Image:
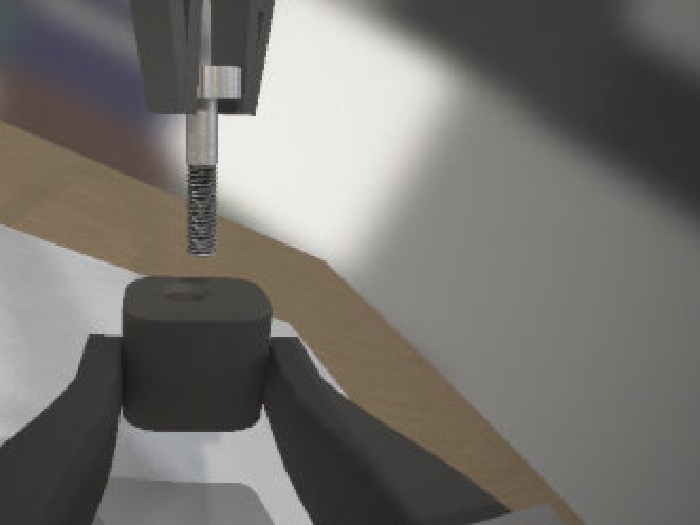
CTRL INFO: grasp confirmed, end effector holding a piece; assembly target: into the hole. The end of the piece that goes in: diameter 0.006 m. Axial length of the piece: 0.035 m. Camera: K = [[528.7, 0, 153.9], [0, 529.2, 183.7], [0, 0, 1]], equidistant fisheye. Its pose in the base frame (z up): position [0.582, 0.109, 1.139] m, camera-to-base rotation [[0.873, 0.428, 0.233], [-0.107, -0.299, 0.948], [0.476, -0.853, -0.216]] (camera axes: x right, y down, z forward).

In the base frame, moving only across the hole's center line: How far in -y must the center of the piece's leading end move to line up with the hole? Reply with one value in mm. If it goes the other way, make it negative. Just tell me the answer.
4.5
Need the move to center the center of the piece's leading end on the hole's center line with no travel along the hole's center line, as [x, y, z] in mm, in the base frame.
[-3.8, -4.5, -1.1]
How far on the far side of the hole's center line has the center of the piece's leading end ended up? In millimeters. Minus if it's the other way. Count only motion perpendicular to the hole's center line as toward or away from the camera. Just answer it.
5.2
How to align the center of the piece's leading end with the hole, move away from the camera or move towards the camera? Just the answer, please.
Towards
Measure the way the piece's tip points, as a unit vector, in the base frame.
[0.47, -0.14, -0.87]
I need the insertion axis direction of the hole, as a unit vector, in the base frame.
[0.44, -0.16, -0.89]
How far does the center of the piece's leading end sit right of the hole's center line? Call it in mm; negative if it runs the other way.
3.0
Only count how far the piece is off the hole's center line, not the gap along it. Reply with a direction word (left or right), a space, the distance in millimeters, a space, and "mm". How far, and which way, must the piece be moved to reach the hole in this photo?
left 3.0 mm
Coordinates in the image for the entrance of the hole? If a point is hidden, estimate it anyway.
(184,292)
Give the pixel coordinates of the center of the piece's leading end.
(201,252)
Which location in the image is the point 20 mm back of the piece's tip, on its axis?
(202,148)
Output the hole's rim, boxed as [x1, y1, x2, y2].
[165, 285, 202, 298]
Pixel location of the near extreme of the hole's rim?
(183,298)
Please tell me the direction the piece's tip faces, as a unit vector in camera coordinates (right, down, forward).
[0.01, 0.99, 0.16]
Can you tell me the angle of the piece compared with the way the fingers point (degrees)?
2.1
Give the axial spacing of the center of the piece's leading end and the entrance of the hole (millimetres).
6.2
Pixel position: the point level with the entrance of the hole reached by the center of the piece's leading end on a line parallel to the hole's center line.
(199,283)
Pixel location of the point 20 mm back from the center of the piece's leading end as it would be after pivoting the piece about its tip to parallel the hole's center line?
(205,148)
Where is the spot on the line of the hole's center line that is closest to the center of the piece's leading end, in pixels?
(185,260)
